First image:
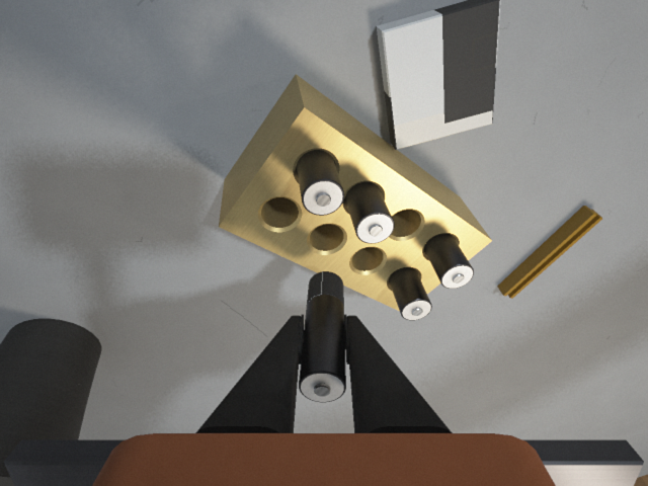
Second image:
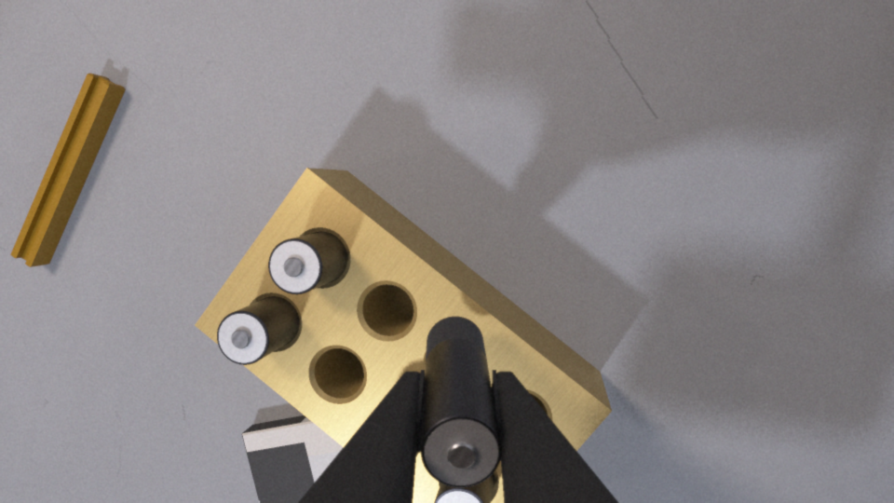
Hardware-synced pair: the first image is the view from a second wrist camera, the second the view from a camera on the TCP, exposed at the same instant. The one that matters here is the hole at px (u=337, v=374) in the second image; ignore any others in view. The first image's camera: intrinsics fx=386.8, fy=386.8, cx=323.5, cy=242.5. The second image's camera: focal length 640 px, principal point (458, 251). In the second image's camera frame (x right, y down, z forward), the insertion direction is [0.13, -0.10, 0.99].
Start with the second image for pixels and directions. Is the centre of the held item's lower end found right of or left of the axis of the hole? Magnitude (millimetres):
Right, 36 mm
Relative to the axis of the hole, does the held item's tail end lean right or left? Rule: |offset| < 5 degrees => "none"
Right
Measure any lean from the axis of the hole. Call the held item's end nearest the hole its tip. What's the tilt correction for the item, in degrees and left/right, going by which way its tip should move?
9.1° right
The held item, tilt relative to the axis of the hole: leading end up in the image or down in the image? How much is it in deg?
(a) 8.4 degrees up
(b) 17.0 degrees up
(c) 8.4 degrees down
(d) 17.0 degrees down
a
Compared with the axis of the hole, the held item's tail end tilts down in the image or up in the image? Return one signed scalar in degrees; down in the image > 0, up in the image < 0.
8.4
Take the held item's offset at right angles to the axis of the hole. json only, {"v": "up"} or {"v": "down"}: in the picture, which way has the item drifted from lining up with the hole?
{"v": "up"}
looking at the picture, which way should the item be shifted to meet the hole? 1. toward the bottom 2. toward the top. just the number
1
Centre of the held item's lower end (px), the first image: (326, 285)
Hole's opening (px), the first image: (405, 225)
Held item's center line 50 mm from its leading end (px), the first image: (322, 388)
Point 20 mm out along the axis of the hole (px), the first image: (420, 256)
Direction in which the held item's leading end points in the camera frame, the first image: [0.03, -0.52, 0.85]
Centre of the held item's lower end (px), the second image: (455, 342)
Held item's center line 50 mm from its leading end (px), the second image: (461, 453)
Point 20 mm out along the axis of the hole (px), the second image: (312, 397)
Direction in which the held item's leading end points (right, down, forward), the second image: [-0.03, -0.25, 0.97]
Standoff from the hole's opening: 16 mm
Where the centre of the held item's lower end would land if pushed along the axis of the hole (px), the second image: (463, 328)
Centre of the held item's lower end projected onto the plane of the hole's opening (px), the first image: (321, 258)
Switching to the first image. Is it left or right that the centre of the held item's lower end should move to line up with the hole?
Right
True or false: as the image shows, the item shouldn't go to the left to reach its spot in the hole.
True
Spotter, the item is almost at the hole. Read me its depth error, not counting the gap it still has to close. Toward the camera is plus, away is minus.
-3 mm
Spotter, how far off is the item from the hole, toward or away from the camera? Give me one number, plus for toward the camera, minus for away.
-3 mm
